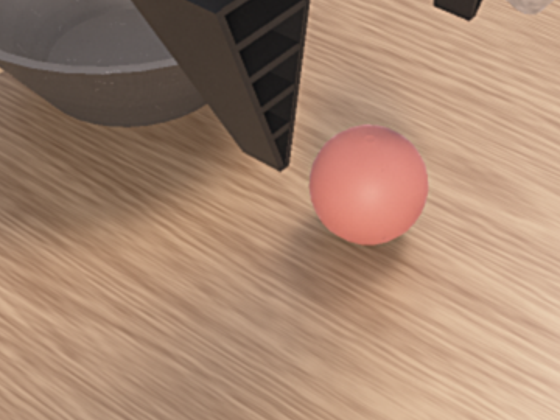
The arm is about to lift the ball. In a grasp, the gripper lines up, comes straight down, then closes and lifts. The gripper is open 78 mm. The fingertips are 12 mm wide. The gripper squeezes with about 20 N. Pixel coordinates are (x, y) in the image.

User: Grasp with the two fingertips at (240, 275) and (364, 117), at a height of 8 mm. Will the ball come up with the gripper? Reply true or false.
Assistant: false
